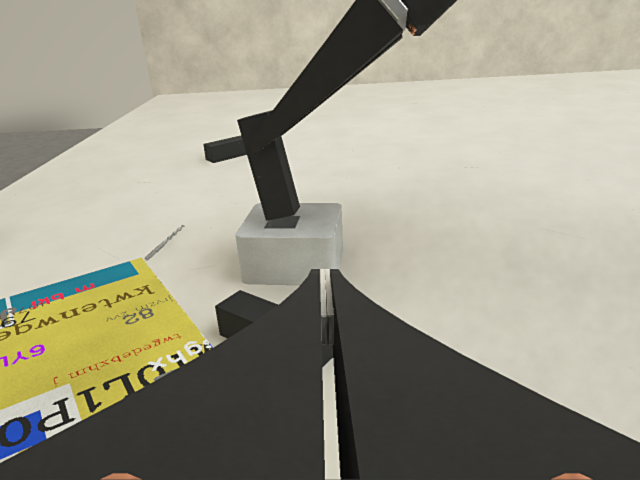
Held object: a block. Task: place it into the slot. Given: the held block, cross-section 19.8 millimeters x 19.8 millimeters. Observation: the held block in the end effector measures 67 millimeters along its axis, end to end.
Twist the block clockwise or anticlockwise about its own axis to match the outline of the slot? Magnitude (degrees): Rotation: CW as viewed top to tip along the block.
0 deg

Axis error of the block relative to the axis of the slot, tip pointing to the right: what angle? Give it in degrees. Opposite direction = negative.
10

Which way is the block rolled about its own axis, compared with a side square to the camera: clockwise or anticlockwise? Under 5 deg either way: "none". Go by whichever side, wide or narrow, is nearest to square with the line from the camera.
clockwise

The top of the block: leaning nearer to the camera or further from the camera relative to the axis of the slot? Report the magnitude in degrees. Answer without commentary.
further, 10 deg

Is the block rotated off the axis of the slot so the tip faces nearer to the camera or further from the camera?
nearer
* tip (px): [283, 214]
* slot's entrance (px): [282, 221]
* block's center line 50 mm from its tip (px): [263, 140]
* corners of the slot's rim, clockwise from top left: [270, 215], [300, 215], [295, 228], [263, 228]
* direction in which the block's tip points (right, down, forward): [0.24, 0.93, 0.28]
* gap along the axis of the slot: 6 mm
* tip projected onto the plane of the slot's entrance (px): [284, 221]
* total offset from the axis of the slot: 1 mm
